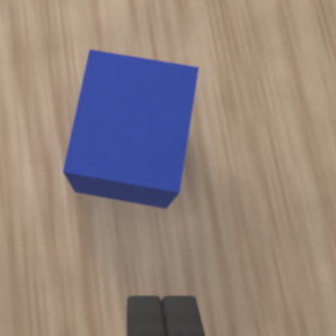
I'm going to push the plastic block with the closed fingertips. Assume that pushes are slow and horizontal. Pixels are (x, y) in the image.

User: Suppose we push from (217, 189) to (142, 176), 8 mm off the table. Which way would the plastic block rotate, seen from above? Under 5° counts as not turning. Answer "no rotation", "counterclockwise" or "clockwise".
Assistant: clockwise
